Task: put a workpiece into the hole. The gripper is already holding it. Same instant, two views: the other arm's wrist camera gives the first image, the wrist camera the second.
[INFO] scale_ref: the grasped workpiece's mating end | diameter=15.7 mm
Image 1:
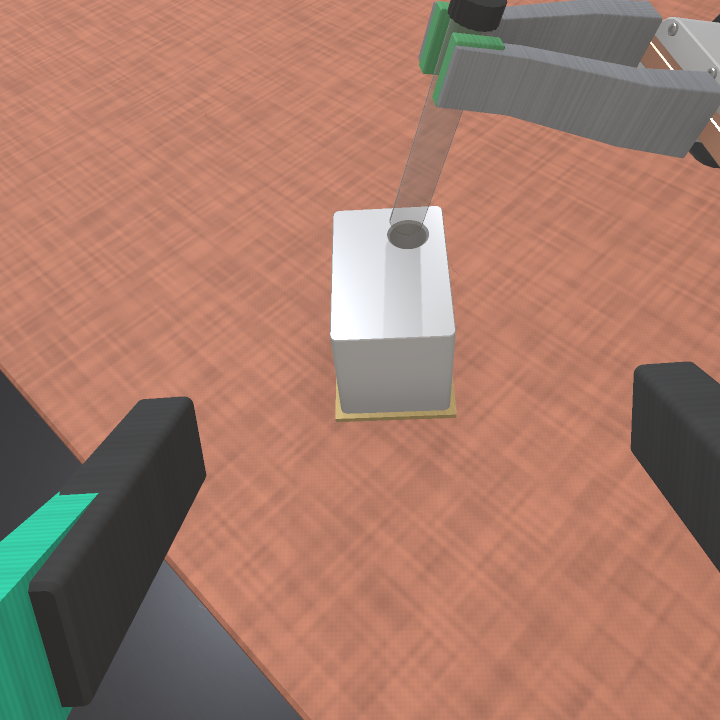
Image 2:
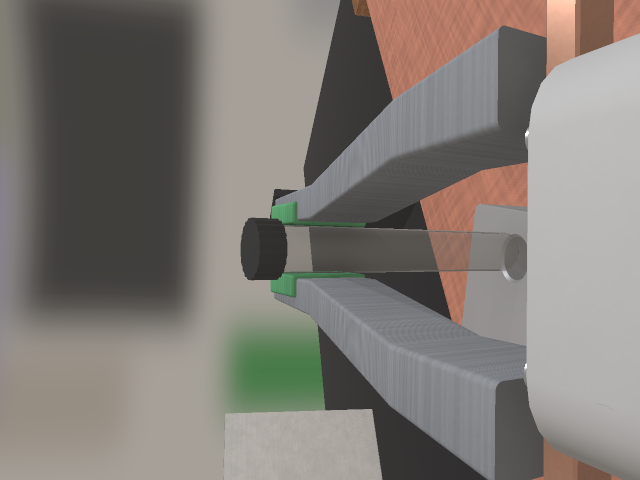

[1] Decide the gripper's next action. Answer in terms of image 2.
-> Swing the workpiece's back end 15.0° to the far side, pivoting on its leading end. Shift the workpiece 2.6 mm toward the bottom of the picture and 0.9 mm to the near side. Then slide it straight in.
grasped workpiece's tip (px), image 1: [404, 225]
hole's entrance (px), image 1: [408, 234]
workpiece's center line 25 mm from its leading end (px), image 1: [418, 183]
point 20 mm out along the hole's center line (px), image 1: [407, 201]
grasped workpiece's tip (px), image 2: [504, 251]
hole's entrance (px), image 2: [514, 258]
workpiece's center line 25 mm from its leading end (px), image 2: [457, 251]
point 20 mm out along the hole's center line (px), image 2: [469, 256]
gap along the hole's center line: 3.8 mm
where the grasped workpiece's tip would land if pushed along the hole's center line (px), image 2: [512, 251]
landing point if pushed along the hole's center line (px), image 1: [405, 230]
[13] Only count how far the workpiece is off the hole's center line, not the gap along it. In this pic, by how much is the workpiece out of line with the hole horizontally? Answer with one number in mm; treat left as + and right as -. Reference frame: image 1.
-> +1.4 mm
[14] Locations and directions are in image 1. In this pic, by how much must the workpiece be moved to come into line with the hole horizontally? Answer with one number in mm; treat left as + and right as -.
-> -1.4 mm
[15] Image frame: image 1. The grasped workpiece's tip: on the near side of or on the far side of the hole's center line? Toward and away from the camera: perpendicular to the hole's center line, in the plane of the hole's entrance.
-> far side
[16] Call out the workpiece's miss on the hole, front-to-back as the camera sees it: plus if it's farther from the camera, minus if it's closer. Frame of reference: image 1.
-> +2.4 mm
